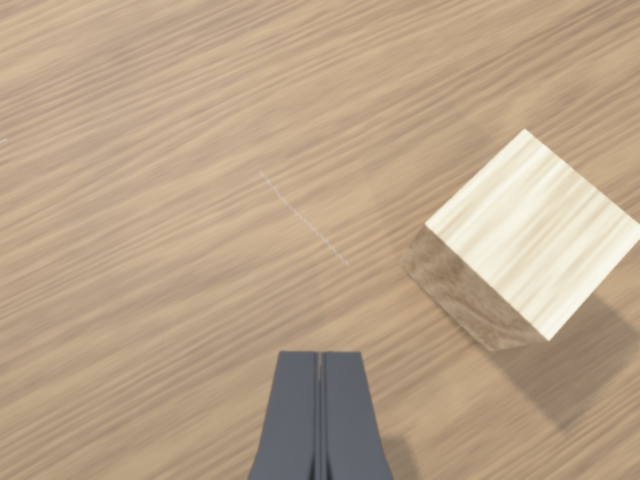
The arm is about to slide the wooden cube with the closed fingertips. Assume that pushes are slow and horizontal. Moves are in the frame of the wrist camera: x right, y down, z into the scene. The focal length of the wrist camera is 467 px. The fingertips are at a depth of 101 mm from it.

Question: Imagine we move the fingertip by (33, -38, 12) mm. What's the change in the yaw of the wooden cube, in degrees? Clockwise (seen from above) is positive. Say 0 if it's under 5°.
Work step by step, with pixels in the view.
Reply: The push goes from (319, 375) to (455, 204).
In the view, it goes mostly up.
The center of mass is at (504, 248). Projected to the push's height, it's at (519, 238).
The push's line passes left of the center of mass.
Pushing up, left of the center of mass, turns it clockwise.
Answer: 38
